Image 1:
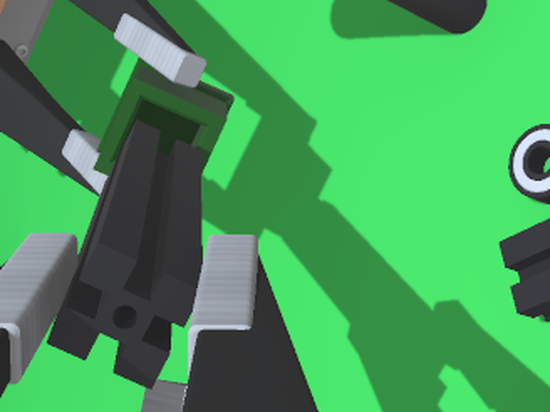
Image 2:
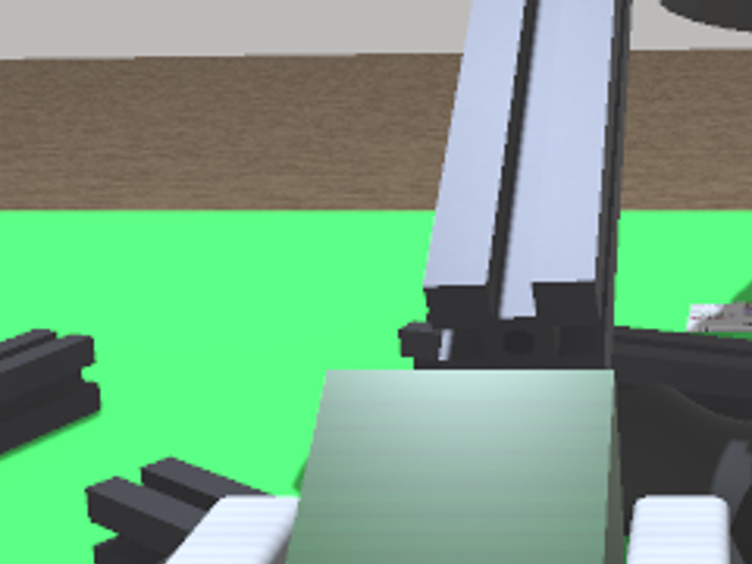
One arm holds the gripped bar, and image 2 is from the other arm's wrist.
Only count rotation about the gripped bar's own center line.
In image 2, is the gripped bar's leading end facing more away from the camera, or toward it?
Toward

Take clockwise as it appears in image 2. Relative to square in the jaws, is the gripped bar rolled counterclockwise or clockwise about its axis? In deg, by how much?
27° counterclockwise
